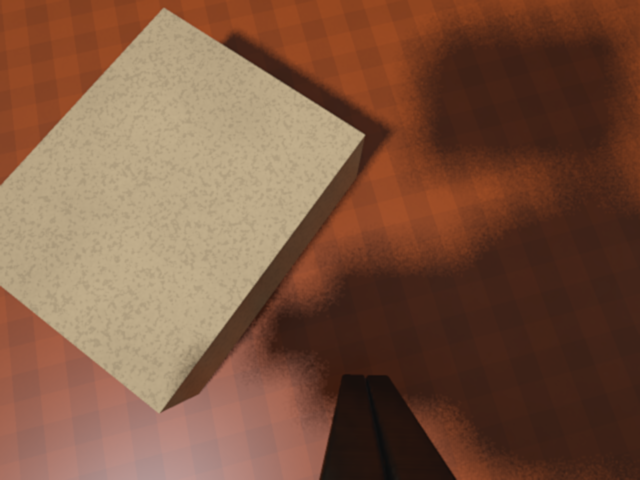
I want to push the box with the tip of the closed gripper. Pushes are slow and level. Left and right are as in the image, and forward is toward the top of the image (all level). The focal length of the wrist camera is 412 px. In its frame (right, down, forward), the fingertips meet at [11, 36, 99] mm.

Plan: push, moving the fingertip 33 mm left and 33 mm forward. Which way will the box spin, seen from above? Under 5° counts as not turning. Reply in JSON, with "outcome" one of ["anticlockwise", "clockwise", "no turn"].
{"outcome": "no turn"}
